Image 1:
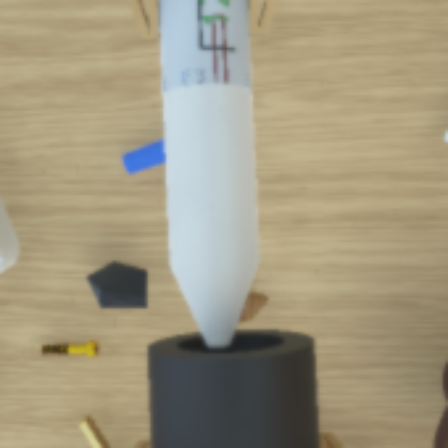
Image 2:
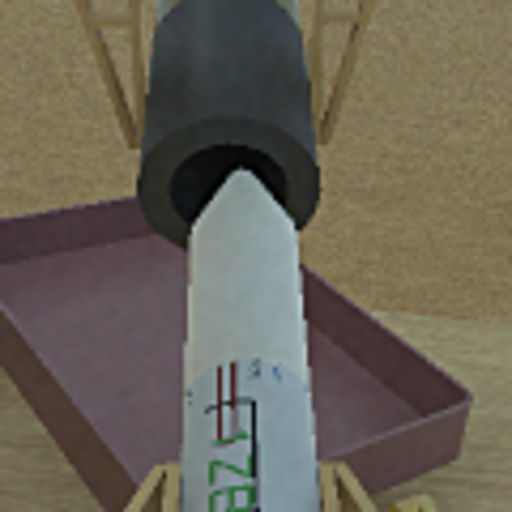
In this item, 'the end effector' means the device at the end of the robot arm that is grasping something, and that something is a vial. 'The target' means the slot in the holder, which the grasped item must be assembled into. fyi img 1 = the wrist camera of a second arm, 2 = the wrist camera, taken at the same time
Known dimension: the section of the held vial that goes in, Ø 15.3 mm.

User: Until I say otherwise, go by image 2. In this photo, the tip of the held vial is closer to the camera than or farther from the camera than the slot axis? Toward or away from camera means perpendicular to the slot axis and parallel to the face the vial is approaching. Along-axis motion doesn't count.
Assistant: closer
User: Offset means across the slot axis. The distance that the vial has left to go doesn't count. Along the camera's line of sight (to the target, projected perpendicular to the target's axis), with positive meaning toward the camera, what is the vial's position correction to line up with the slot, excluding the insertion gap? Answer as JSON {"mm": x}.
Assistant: {"mm": -2.6}
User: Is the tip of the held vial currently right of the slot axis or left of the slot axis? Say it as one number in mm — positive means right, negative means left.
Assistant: +2.1
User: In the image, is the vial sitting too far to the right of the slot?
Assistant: Yes
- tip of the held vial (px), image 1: (218, 344)
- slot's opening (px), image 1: (230, 342)
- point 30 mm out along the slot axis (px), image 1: (223, 169)
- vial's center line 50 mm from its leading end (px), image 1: (205, 52)
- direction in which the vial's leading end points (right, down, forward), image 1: [0.04, 1.00, -0.04]
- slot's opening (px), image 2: (229, 191)
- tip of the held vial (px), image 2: (242, 179)
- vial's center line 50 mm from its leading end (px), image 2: (249, 455)
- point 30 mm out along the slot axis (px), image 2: (230, 337)
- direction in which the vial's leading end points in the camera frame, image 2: [-0.01, -0.59, 0.81]
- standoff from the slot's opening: 0.2 mm
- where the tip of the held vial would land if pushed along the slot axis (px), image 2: (242, 178)
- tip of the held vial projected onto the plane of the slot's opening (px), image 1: (218, 345)
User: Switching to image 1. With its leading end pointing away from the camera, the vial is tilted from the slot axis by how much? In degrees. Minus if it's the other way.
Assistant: 0
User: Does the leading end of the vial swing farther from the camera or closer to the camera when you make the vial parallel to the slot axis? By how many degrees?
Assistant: 0 deg
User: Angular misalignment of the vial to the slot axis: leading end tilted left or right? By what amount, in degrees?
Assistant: 0 deg
